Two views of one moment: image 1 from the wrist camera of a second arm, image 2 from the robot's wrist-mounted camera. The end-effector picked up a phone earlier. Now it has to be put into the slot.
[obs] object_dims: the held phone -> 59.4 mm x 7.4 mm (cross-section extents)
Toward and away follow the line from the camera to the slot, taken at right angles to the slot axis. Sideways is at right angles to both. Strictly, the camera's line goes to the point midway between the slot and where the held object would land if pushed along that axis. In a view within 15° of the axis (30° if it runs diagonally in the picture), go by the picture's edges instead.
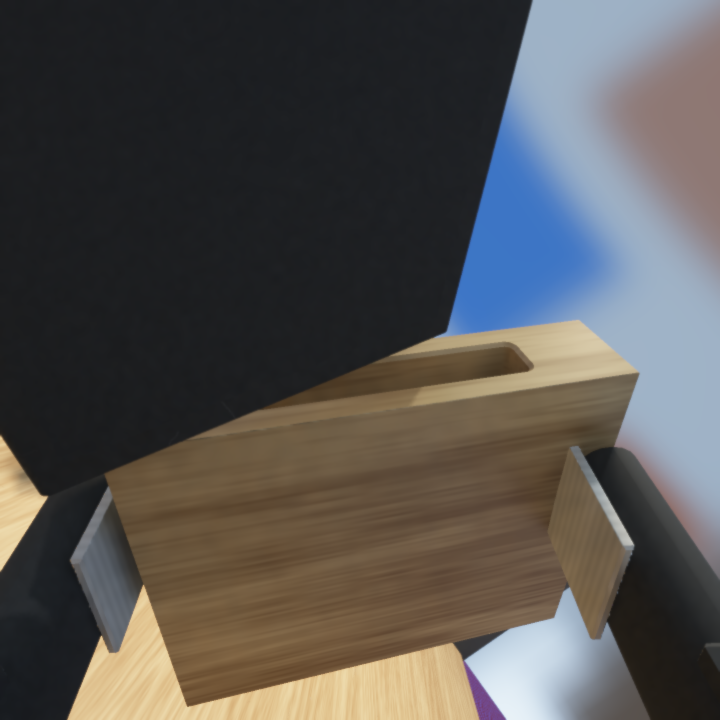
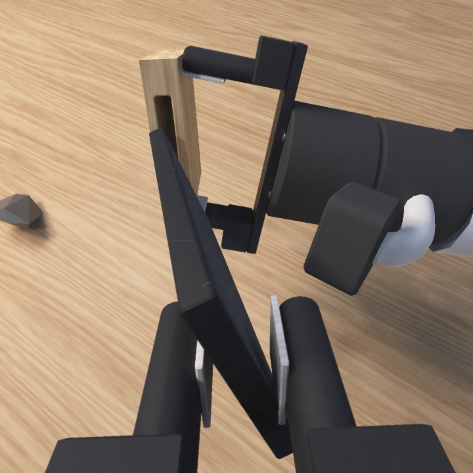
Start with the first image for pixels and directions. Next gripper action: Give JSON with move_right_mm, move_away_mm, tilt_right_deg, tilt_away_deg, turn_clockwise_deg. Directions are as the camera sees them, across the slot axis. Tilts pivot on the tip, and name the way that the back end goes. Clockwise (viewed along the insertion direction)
{"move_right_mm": 11.4, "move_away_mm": 6.5, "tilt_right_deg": -3, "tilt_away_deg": 13, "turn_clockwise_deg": 19}
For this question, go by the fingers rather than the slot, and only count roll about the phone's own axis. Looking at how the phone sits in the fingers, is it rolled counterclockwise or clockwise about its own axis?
Counterclockwise
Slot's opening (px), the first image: x=345, y=379
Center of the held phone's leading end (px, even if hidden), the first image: x=267, y=385
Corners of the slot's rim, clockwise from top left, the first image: x=144, y=390, x=510, y=342, x=533, y=368, x=139, y=424
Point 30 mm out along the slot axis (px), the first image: x=342, y=184
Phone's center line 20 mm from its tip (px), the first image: x=259, y=269
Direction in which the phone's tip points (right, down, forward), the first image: [-0.07, 0.69, 0.72]
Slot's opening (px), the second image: x=170, y=157
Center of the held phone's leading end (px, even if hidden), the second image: x=181, y=181
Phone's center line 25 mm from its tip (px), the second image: x=188, y=200
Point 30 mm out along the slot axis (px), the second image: x=161, y=179
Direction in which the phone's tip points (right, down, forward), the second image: [-0.25, -0.48, 0.84]
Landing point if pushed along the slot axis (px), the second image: x=182, y=178
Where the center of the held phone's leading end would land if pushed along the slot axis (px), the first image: x=270, y=410
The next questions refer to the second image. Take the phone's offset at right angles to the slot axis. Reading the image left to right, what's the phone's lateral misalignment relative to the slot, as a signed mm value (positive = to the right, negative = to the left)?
+9.7 mm
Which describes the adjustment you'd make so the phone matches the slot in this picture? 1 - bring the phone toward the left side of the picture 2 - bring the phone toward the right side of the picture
1
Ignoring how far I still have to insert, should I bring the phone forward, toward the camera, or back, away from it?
I should bring it forward.
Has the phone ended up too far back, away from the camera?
Yes
